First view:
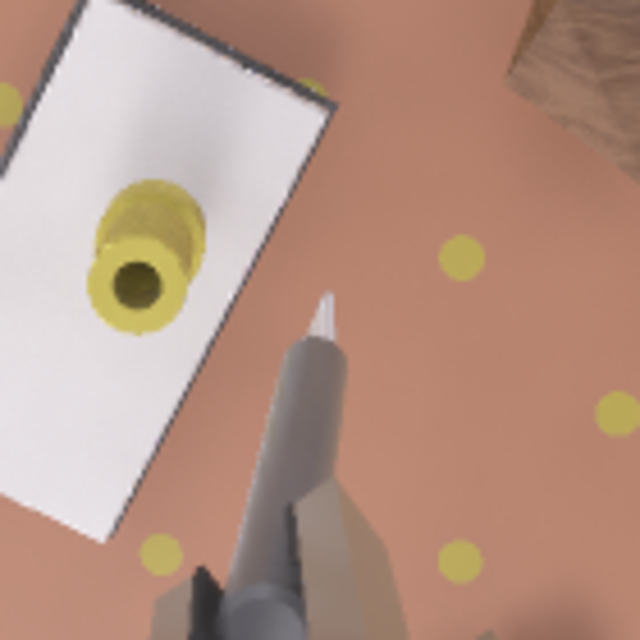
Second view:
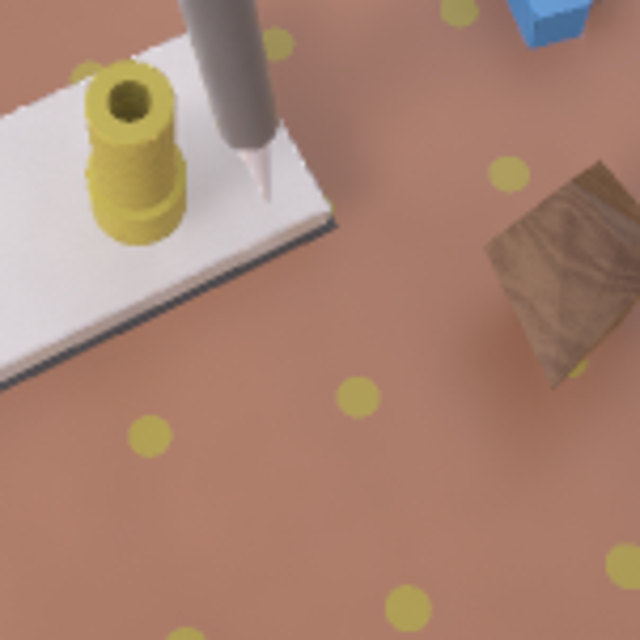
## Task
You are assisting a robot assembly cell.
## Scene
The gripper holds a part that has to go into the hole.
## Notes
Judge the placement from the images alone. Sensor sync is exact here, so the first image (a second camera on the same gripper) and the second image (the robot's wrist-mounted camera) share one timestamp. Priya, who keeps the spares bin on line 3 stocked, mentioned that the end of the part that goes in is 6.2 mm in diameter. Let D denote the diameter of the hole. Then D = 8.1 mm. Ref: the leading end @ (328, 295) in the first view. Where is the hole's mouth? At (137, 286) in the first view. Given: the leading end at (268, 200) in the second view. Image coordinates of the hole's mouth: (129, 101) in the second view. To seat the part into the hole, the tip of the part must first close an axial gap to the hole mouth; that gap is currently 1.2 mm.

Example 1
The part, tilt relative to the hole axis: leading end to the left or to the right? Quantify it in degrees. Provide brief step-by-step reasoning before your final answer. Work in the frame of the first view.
Leading end at (328, 295)
50 mm back along its center line: (308, 400)
If it were straight, that would be at (349, 371)
The difference has a component of 39.9 px to the left
At about 7.66 px/mm, that's 39.9 / 7.66 = 5.2 mm
Its rear end leans asin(5.2 / 50) = 6° that way, so its leading end points to the right
=> right, 6°
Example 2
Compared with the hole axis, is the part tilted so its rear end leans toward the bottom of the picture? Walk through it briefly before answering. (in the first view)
Leading end at (328, 295)
50 mm back along its center line: (308, 400)
If it were straight, that would be at (349, 371)
The difference has a component of 29.7 px toward the bottom of the picture
At about 7.47 px/mm, that's 29.7 / 7.47 = 4.0 mm
Its rear end leans asin(4.0 / 50) = 5° that way, so its leading end points toward the top of the picture
=> yes
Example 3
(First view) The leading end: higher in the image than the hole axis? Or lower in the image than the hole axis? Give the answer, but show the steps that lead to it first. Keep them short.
Leading end at (328, 295), hole at (137, 286)
Gap along the axis ≈ 1.2 mm
Pushed straight in, it lands at (328, 293)
Its miss has a component of 7.5 px toward the bottom of the picture
Scale that way ≈ 6.16 px/mm
Offset = 7.5 / 6.16 = 1.2 mm
=> lower
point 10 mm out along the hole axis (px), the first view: (133, 298)
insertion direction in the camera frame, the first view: [0.01, -0.21, 0.98]
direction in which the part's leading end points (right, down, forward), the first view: [0.11, -0.29, 0.95]
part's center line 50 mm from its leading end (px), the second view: (239, 87)
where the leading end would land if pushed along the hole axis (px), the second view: (268, 203)
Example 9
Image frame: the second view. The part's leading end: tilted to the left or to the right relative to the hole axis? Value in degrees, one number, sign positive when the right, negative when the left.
8
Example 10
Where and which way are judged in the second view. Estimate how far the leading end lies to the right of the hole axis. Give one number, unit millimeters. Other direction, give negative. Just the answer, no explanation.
24.4
